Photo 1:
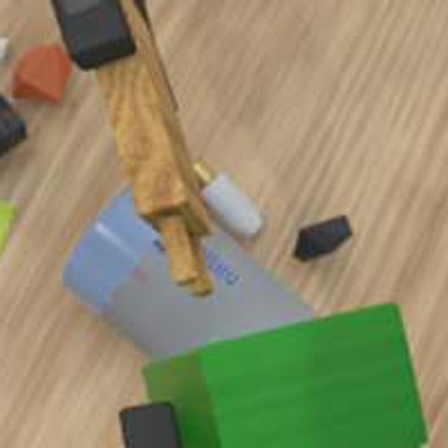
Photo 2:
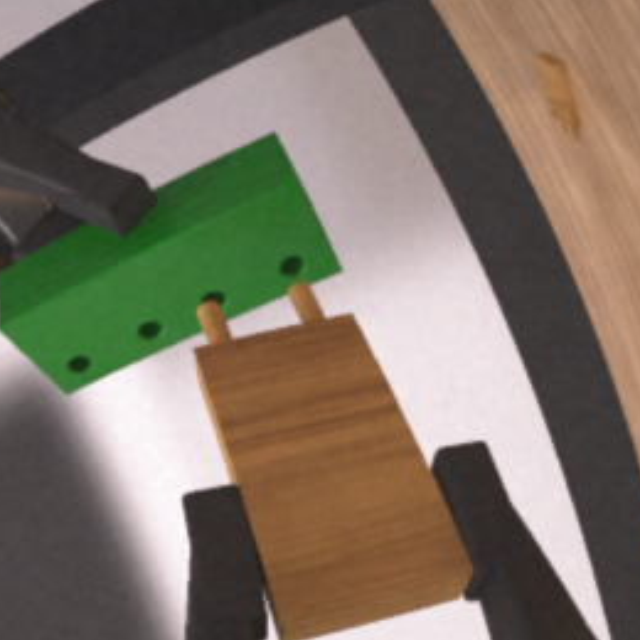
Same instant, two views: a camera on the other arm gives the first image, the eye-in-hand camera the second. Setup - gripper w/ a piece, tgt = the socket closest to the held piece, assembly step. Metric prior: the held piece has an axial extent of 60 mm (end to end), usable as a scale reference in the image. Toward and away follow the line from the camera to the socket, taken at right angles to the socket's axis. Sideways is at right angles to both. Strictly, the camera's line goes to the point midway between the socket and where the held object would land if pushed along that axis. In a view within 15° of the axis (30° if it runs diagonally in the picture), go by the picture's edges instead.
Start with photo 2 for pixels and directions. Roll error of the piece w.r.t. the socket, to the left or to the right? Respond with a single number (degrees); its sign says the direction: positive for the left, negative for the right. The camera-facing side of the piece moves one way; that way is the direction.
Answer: -20
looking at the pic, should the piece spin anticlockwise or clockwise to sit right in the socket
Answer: anticlockwise
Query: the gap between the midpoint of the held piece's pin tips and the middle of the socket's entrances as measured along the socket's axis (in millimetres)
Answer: 10.2
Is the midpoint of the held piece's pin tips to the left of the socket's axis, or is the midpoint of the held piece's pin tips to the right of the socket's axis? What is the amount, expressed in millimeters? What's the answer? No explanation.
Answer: 0.8 mm left
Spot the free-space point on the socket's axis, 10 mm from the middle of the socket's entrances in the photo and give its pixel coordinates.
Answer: (266, 320)
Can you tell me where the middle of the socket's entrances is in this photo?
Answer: (253, 284)
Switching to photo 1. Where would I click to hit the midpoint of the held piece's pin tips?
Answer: (196, 290)
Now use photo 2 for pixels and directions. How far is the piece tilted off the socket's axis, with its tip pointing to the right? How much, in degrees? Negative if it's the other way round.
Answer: -4
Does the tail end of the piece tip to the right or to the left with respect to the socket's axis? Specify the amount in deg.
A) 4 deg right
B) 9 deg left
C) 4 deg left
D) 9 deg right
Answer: A
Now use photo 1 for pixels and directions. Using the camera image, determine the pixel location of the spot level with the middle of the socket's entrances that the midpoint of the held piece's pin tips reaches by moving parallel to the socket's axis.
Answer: (211, 347)
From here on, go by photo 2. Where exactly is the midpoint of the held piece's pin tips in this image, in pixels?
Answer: (253, 298)
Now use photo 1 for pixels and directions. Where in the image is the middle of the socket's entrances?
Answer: (247, 338)
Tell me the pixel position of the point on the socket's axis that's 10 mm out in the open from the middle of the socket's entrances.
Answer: (232, 282)
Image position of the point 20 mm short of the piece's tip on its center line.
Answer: (166, 183)
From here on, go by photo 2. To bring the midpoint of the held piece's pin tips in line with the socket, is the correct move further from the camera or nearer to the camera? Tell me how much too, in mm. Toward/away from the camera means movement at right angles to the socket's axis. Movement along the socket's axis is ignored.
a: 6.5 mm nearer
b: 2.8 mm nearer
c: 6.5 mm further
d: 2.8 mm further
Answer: c
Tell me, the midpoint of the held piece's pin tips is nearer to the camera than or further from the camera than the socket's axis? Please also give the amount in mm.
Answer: 6.5 mm nearer
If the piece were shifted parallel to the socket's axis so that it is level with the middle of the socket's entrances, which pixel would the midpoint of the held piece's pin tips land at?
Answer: (240, 260)
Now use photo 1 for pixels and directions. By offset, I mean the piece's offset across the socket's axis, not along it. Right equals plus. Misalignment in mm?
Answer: -6.5 mm
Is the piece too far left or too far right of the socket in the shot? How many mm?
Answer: Left, 6.5 mm
